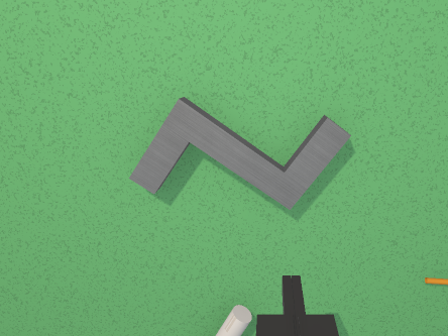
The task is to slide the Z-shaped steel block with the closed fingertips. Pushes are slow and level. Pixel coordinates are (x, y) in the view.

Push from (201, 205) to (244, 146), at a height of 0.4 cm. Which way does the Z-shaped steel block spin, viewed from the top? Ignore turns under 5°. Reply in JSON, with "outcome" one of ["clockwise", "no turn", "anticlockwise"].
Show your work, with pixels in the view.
In the view, it goes mostly up.
The center of mass is at (238, 154).
The push's line passes through the center of mass.
Pushing up, through the center of mass, slides it with almost no turn.
Answer: {"outcome": "no turn"}
